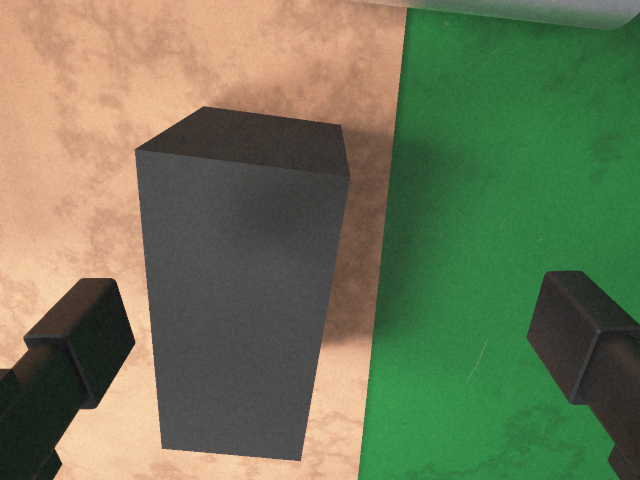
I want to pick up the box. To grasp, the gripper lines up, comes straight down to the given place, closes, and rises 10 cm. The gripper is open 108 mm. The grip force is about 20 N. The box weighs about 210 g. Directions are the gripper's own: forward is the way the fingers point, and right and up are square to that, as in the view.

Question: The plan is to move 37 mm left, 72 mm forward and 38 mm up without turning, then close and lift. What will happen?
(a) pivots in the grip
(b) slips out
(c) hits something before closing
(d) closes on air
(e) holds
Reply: b

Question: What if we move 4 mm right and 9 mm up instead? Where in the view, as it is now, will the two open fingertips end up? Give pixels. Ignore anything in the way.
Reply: (132, 285) and (555, 279)

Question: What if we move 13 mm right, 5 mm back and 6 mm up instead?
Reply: (164, 305) and (603, 299)
